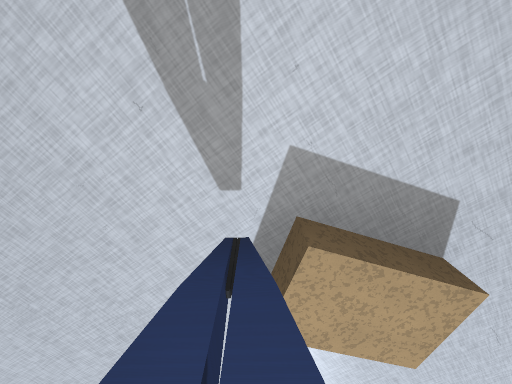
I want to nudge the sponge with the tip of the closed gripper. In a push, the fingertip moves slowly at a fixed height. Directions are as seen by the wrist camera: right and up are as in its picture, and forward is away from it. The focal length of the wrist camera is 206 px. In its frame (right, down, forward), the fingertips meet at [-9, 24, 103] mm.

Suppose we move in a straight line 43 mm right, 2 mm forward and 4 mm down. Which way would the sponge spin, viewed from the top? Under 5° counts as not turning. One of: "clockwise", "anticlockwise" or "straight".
clockwise

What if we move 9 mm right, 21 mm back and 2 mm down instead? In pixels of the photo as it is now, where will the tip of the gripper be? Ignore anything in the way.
[254, 256]

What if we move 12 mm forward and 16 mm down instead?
[239, 263]

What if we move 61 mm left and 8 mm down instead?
[115, 257]
